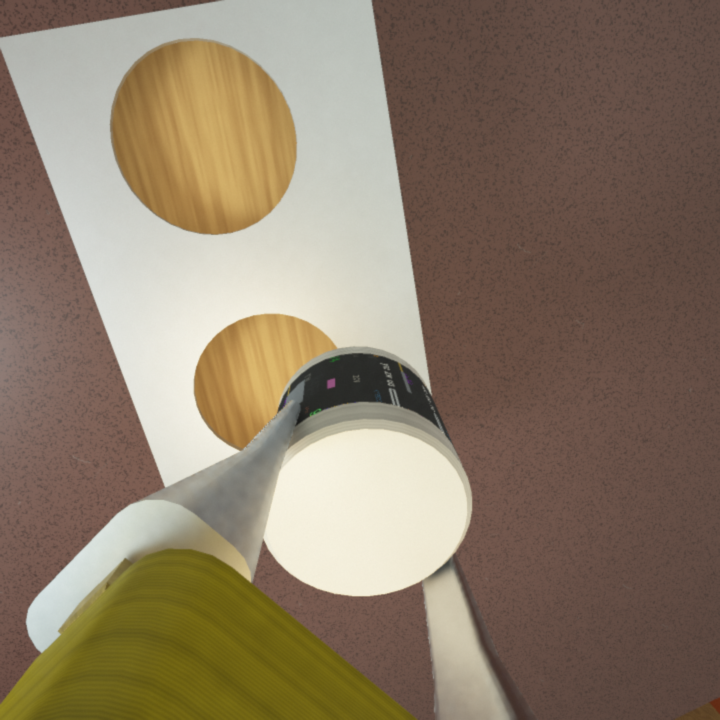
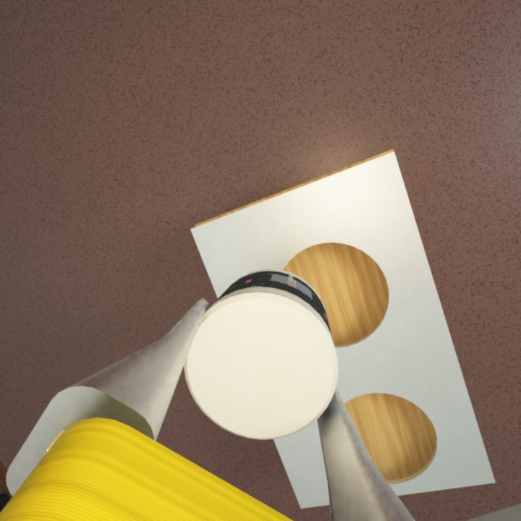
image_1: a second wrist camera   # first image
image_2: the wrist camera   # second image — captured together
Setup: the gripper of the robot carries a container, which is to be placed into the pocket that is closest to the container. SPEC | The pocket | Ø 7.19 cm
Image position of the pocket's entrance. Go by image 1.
(272, 388)
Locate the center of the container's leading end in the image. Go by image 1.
(355, 417)
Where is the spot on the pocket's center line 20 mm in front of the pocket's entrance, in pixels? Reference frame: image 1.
(273, 404)
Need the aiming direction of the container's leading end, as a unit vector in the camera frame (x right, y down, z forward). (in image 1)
[-0.05, -0.37, 0.93]
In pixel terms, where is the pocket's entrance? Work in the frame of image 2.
(331, 296)
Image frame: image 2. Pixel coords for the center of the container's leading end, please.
(271, 322)
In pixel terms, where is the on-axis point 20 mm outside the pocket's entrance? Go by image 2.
(330, 306)
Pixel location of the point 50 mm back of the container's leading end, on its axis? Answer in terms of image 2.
(262, 356)
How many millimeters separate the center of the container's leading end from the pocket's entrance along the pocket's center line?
39 mm
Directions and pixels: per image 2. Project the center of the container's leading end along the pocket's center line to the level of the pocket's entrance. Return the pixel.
(281, 301)
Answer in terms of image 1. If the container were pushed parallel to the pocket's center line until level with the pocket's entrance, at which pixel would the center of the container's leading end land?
(342, 384)
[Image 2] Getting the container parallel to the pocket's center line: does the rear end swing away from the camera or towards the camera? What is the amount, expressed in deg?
Away, 5°
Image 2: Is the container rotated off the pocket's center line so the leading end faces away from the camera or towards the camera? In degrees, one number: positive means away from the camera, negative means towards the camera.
5
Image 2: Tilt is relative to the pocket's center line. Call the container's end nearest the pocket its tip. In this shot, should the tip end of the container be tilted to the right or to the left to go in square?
It should be tilted to the right.
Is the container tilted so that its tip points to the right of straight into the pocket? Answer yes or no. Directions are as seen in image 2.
no
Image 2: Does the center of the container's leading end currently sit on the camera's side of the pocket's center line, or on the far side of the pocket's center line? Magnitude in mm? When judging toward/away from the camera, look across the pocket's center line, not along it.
Far side, 13 mm
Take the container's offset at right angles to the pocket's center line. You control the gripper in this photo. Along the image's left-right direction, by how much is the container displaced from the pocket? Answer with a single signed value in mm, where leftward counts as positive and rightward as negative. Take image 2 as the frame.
+31 mm
